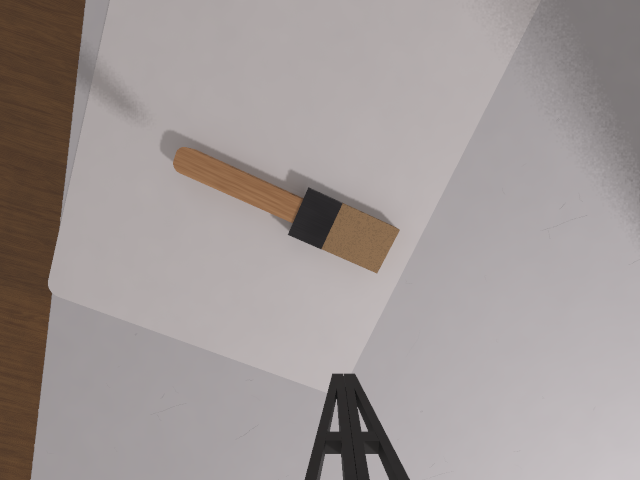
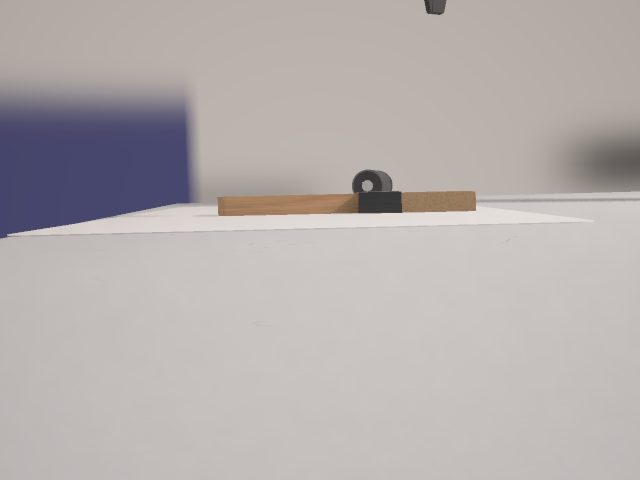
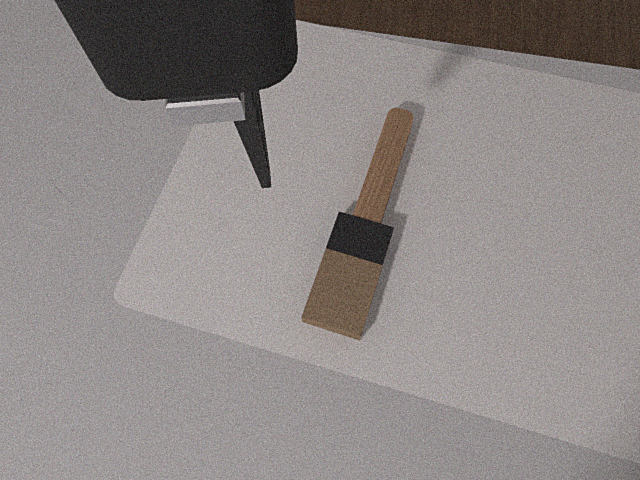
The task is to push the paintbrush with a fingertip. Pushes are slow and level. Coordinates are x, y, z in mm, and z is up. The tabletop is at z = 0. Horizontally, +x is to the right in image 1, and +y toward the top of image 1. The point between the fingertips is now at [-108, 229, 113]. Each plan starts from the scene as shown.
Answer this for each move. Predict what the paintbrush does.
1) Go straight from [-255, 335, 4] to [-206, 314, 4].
It slides along with almost no turn.
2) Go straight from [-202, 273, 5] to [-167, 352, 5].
It slides, and turns clockwise by about 35° (seen from above).
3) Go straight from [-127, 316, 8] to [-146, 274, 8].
It slides, and turns counterclockwise by about 20° (seen from above).
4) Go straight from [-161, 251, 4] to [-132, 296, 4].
It slides, and turns clockwise by about 20° (seen from above).
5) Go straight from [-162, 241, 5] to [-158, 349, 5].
It slides, and turns clockwise by about 35° (seen from above).
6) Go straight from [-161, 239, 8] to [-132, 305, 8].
It slides, and turns clockwise by about 25° (seen from above).
